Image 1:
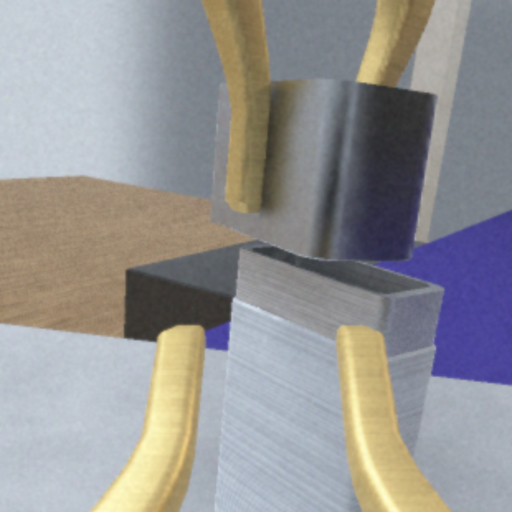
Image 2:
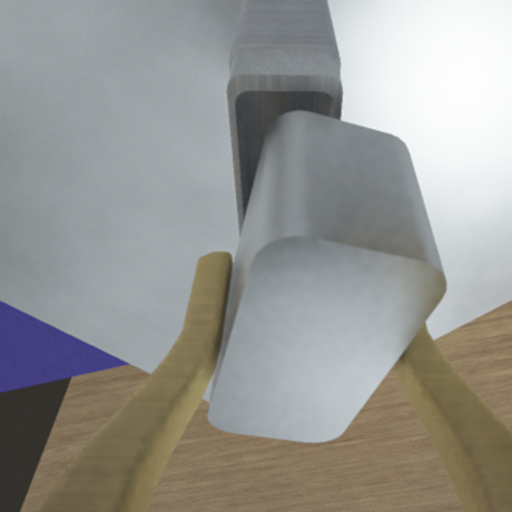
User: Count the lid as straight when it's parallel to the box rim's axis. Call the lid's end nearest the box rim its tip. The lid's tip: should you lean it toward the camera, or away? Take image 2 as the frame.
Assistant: away

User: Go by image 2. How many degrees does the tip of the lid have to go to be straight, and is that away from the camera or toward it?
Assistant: 2°, away from the camera

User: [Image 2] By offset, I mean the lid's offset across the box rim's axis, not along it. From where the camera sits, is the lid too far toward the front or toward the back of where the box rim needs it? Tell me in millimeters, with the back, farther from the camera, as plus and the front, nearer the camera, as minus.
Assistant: +7 mm

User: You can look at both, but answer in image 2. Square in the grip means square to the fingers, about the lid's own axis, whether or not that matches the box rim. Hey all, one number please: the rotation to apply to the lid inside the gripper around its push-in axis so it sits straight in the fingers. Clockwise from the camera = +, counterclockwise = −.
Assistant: -16°

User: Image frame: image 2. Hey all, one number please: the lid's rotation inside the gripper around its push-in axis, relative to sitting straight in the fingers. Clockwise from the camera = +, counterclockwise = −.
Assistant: 16°

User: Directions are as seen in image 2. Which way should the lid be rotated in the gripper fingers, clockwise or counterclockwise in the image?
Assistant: Counterclockwise

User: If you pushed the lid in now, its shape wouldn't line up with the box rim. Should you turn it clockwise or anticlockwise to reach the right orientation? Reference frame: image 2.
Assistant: Turn it anticlockwise.

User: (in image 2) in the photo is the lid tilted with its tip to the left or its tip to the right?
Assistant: right

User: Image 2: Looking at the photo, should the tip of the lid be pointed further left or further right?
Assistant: It should be pointed further left.

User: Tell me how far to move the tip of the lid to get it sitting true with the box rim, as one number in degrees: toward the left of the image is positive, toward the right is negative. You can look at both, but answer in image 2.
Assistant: 2°

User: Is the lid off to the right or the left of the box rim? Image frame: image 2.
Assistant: It's off to the right.

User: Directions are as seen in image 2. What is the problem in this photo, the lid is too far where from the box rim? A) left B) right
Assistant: B
